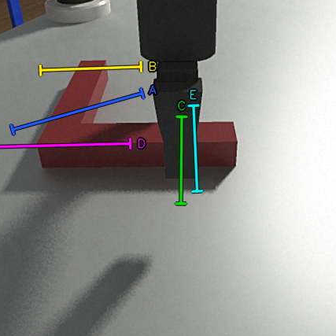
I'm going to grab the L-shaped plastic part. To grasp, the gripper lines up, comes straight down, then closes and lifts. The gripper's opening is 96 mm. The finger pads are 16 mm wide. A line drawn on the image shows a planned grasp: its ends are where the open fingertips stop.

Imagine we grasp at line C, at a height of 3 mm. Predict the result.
It's held firmly, and lifts cleanly.
